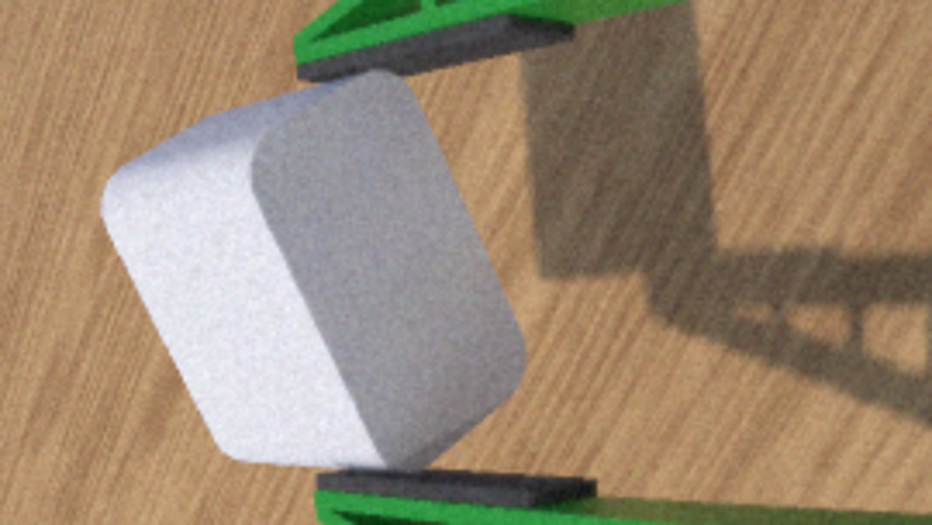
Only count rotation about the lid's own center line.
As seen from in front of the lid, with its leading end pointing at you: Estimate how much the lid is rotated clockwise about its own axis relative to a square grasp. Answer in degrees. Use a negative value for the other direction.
27.5
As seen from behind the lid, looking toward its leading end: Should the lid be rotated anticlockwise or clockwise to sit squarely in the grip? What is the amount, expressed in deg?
Clockwise, 27.5 degrees
